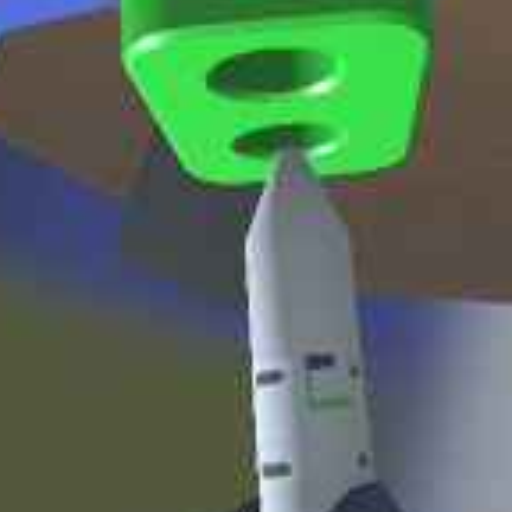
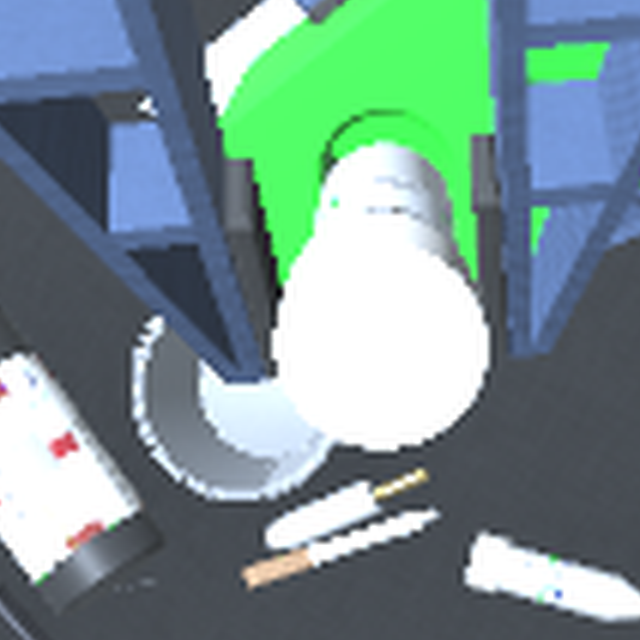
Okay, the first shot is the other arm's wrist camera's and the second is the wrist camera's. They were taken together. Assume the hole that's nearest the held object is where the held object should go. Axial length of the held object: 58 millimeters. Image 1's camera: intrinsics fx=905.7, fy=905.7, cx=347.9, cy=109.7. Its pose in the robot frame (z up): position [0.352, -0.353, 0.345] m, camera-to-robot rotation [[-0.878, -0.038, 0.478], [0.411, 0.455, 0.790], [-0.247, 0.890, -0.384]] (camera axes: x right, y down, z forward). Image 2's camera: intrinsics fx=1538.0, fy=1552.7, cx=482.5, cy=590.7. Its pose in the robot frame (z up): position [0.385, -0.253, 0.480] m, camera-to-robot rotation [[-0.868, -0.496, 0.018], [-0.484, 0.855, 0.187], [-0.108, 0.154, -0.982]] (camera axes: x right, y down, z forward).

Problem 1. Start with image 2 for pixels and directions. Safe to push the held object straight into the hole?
Yes. It's lined up and straight, so push it straight in.
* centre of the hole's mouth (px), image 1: (289, 142)
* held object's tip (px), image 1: (289, 151)
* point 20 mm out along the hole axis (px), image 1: (300, 284)
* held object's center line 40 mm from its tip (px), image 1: (314, 454)
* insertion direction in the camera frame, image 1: [-0.10, -0.94, 0.34]
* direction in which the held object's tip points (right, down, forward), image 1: [-0.10, -0.94, 0.34]
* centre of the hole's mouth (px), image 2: (387, 182)
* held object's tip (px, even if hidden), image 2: (387, 185)
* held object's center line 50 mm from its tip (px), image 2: (382, 318)
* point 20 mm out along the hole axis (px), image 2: (385, 226)
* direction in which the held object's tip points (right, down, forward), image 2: [-0.05, -0.45, 0.89]
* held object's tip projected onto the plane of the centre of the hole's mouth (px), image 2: (387, 182)
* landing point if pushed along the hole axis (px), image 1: (289, 142)
